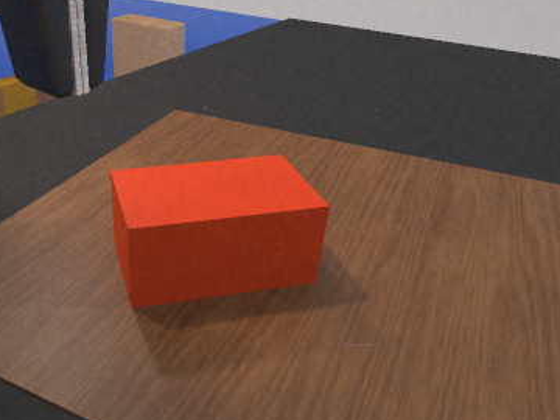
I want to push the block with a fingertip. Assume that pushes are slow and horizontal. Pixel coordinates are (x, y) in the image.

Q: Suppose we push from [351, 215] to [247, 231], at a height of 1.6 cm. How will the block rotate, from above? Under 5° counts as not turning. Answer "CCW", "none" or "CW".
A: none
